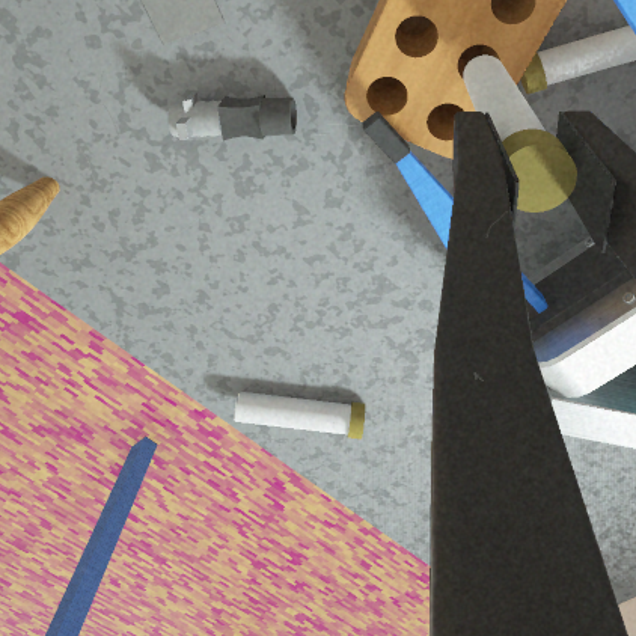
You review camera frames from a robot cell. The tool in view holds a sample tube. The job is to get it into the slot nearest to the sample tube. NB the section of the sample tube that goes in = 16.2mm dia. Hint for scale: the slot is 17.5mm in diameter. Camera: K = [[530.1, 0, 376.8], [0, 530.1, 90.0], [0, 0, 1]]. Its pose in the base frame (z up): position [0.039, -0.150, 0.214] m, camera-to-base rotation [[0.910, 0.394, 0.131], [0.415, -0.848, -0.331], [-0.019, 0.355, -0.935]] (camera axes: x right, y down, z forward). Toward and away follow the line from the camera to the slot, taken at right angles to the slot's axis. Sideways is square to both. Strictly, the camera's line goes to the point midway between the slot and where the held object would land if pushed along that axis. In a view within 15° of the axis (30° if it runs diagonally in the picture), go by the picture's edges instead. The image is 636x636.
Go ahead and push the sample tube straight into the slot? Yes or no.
Yes. It's lined up and straight, so guide it straight in.
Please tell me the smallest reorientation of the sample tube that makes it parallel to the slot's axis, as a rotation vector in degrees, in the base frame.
[0, 0, 0]
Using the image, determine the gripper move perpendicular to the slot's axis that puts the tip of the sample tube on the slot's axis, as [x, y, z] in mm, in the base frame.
[0.0, 0.0, 0.0]
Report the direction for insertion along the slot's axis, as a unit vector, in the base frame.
[0.00, 0.00, -1.00]
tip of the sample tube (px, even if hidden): [483, 74]
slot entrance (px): [478, 65]
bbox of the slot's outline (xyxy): [457, 44, 500, 85]
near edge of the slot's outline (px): [469, 47]
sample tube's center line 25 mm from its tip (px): [495, 97]
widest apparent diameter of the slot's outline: 43 px
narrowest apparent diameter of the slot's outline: 40 px
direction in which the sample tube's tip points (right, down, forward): [0.02, -0.36, 0.93]
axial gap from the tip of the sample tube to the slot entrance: 11.6 mm
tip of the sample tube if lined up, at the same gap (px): [483, 74]
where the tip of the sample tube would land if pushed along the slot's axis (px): [478, 65]
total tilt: 0°
